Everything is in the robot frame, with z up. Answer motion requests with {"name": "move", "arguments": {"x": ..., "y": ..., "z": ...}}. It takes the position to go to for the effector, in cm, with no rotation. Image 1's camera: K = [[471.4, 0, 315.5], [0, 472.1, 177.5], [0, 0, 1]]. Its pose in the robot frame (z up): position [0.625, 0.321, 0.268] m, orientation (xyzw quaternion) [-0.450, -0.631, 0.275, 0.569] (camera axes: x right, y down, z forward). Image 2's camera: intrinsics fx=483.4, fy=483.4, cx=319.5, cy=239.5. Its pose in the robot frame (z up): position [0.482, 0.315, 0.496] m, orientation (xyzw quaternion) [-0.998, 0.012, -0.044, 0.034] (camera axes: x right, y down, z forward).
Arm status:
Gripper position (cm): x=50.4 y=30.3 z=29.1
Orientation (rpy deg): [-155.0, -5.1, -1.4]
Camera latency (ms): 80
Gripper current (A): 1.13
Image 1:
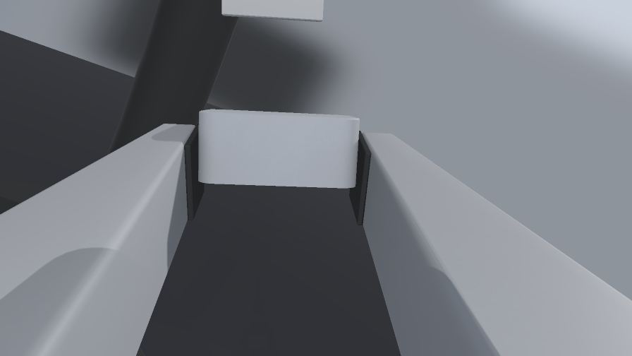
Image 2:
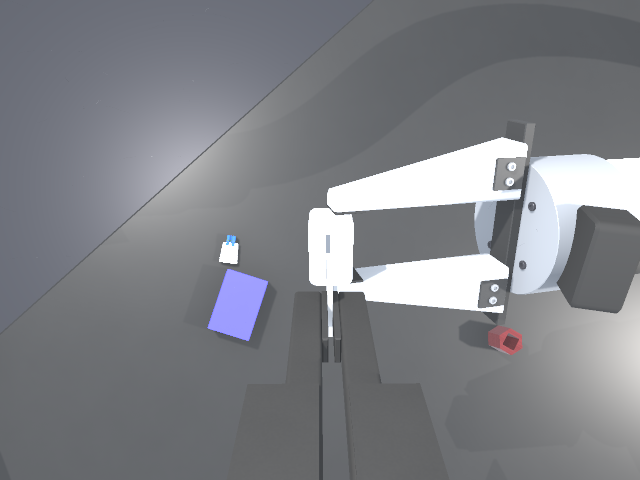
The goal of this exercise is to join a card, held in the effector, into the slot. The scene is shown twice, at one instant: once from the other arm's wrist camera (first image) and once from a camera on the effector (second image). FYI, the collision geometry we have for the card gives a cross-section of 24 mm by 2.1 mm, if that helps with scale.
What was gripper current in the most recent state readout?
1.13 A
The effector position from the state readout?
x=50.4 y=30.3 z=29.1
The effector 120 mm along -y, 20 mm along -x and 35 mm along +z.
{"name": "move", "arguments": {"x": 48.4, "y": 18.3, "z": 32.6}}
